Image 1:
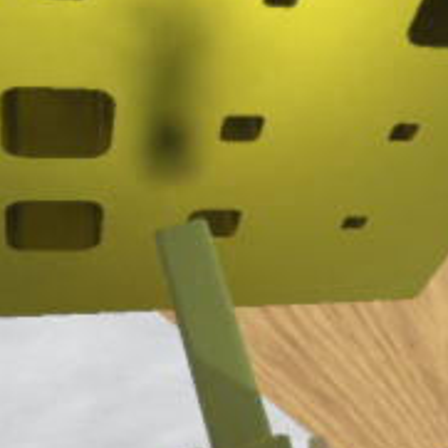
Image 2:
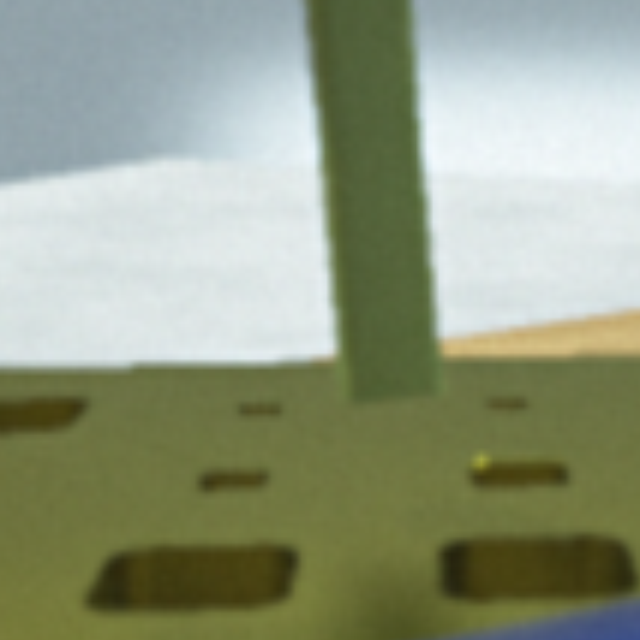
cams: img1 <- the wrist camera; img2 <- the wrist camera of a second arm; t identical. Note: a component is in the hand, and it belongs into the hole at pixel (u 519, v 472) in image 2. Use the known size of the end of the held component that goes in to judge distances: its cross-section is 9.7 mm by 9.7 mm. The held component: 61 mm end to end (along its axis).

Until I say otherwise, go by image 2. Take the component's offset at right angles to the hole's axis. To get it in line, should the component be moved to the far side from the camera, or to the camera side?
To the far side from the camera, 9.4 mm.

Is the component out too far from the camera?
No

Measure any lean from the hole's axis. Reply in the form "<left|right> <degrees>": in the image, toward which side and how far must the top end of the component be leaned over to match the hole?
right 3

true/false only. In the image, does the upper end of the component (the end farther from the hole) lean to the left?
true

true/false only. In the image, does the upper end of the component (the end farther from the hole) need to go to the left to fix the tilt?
false

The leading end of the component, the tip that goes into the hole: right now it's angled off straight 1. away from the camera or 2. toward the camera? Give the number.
2

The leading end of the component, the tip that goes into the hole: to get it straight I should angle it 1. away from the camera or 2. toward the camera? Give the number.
1

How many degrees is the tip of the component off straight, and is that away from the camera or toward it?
7°, toward the camera

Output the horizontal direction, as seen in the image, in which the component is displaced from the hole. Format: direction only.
left
